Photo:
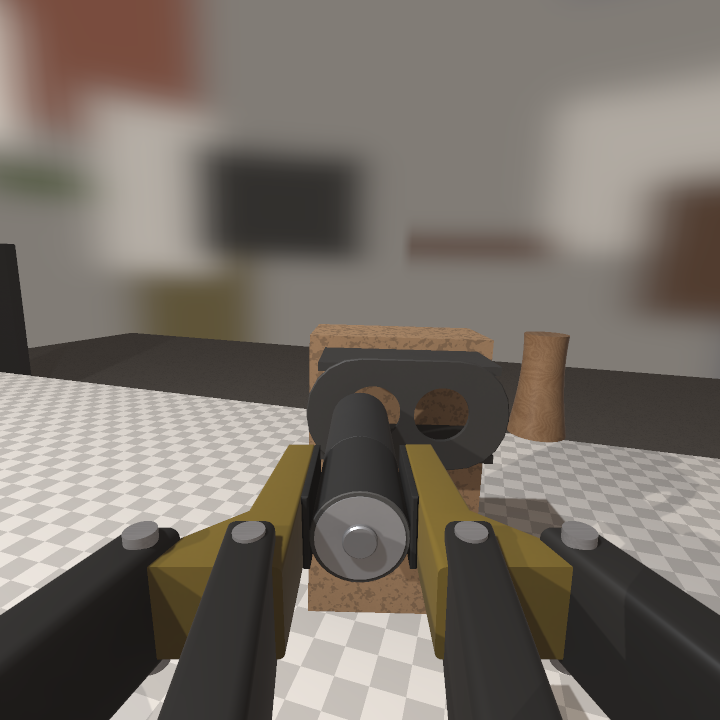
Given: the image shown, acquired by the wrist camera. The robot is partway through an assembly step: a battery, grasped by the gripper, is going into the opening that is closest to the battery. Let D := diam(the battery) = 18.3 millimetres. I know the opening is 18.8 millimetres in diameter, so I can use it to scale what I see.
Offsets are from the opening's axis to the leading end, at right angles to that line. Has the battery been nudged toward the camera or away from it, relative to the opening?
Away from it
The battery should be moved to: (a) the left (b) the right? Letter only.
b
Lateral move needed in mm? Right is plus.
4.3 mm
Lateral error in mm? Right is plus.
-4.3 mm
